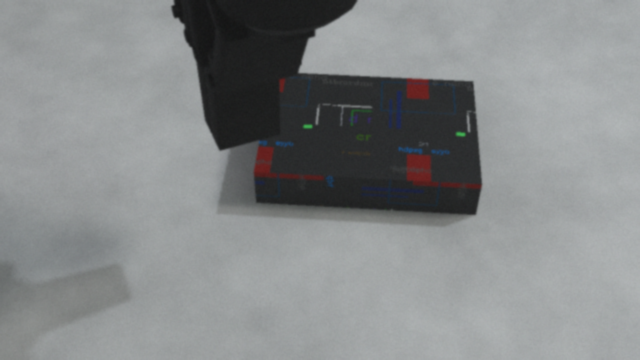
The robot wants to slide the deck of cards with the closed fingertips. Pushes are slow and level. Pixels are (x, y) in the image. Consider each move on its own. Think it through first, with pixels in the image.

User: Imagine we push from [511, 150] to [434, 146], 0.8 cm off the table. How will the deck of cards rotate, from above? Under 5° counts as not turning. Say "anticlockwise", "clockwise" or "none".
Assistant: Center of mass: [368, 139]
The line of the push goes through the center of mass.
That leaves almost no lever to turn it.
Answer: none

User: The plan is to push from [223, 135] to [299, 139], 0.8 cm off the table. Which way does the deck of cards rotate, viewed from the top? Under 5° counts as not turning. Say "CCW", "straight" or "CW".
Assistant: Center of mass: [368, 139]
Looking along the push, its line passes 0.1 cm right of the center of mass.
That leaves almost no lever to turn it.
Answer: straight

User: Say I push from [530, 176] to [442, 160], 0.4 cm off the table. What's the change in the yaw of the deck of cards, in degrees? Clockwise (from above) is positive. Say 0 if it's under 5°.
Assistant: Center of mass: [368, 139]
The line of the push goes through the center of mass.
That leaves almost no lever to turn it.
Answer: 0
